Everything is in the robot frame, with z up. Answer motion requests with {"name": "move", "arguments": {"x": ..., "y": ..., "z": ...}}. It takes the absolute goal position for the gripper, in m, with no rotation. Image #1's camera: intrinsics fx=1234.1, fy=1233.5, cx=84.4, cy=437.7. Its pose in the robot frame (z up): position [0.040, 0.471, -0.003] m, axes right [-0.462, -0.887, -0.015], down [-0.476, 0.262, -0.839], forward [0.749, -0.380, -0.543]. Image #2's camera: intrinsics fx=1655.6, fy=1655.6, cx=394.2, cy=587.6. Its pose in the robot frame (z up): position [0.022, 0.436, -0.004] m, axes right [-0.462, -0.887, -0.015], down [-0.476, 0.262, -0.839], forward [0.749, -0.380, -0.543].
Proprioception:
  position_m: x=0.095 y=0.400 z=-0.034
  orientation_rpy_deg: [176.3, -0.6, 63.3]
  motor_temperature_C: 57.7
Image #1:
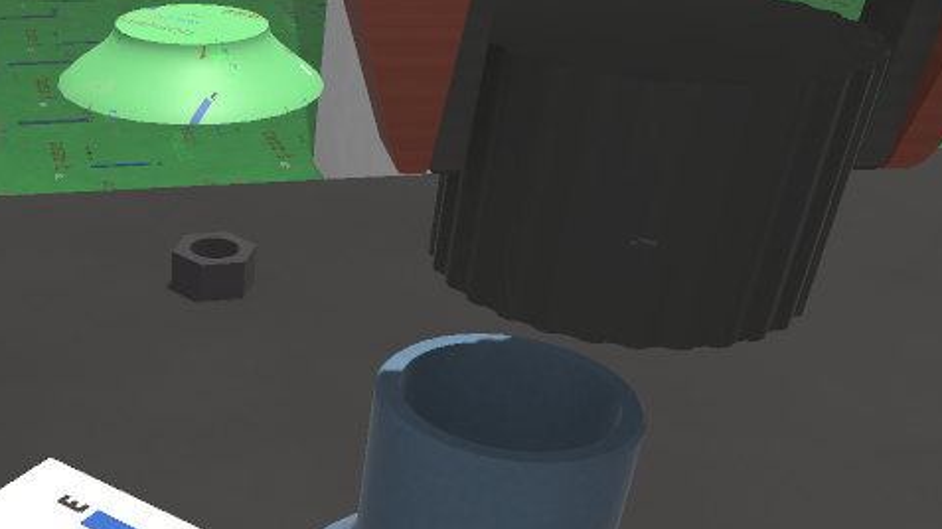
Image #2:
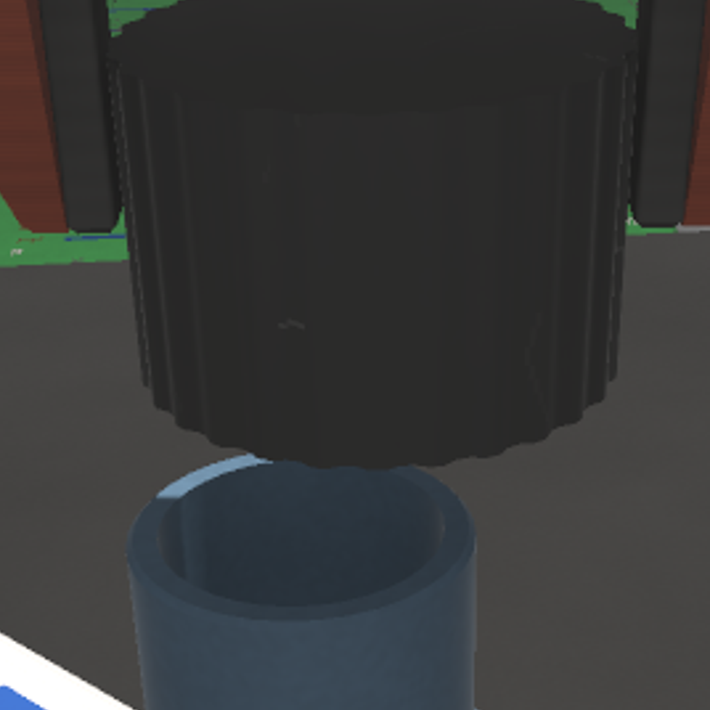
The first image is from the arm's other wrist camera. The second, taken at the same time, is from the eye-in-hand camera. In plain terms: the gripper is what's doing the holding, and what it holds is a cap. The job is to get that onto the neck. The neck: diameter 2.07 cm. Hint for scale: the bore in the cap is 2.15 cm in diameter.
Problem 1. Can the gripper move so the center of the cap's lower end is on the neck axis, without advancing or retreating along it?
{"name": "move", "arguments": {"x": 0.099, "y": 0.404, "z": -0.034}}
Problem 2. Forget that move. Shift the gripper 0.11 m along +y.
{"name": "move", "arguments": {"x": 0.095, "y": 0.510, "z": -0.034}}
